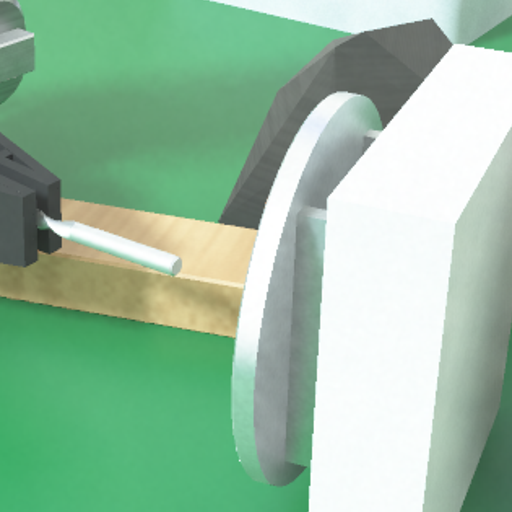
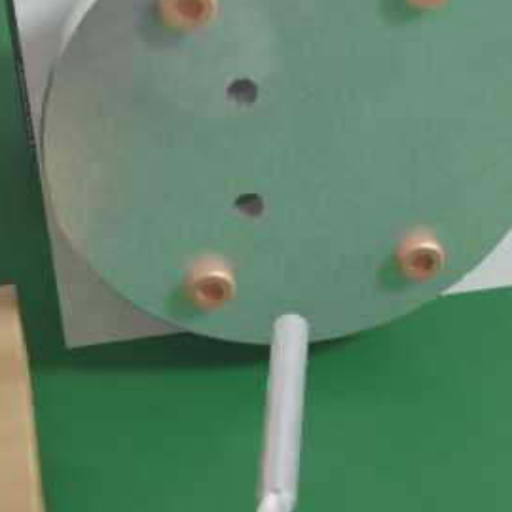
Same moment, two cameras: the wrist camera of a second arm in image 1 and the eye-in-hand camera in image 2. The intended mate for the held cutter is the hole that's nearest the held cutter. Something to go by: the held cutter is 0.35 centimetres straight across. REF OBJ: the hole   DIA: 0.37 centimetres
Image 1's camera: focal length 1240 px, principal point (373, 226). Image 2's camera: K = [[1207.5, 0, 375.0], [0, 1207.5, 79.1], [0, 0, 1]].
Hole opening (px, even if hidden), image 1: (321, 308)
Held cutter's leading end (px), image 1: (177, 266)
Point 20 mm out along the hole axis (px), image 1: (209, 283)
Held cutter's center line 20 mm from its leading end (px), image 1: (85, 235)
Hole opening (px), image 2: (248, 206)
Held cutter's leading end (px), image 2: (291, 325)
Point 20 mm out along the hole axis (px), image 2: (273, 311)
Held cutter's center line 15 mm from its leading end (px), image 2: (281, 437)
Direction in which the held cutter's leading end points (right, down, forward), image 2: [0.00, -0.49, 0.87]
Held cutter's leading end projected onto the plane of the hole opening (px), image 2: (256, 188)
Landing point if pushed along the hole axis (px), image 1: (319, 298)
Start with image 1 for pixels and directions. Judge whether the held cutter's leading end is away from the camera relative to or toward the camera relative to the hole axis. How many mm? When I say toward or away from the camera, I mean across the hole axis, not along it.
2.1 mm toward
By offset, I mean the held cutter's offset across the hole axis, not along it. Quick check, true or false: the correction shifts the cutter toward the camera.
False
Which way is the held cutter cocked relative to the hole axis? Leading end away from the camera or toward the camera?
Toward
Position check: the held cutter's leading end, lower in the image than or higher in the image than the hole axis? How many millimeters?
1.5 mm higher
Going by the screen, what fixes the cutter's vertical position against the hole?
Bring it lower
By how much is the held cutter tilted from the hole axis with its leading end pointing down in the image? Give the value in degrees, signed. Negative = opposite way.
5
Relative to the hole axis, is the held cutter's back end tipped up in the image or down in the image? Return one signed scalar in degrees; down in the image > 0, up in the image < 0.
-5
